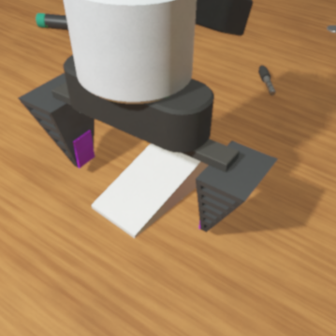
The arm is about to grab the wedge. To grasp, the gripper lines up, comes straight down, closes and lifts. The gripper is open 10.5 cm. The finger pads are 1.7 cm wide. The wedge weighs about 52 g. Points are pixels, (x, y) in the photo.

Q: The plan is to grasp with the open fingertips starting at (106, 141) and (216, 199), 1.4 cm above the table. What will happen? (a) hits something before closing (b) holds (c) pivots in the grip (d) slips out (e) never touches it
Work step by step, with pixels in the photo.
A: Way in: clear.
The fingers overlap it by 0.7 cm from their tips.
Width at the pads: 4.3 cm
Once gripped, the pads press on it head-on.
Weight: about 52 g
Center of mass: (164, 173), 0.2 cm horizontally from the middle of where it's gripped
The pads can hold that.
Answer: b
